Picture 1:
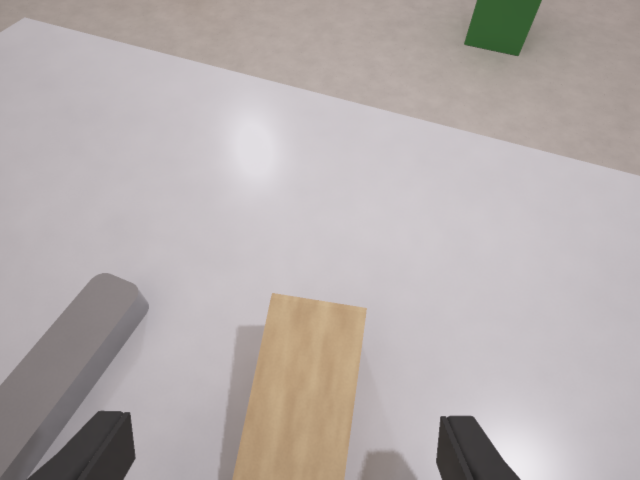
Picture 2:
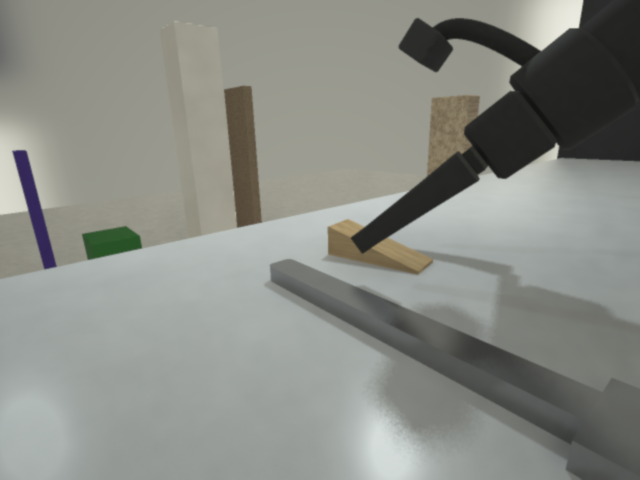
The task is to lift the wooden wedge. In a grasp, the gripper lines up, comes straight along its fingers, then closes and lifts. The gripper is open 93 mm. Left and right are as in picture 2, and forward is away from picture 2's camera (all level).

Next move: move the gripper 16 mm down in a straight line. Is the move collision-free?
Yes
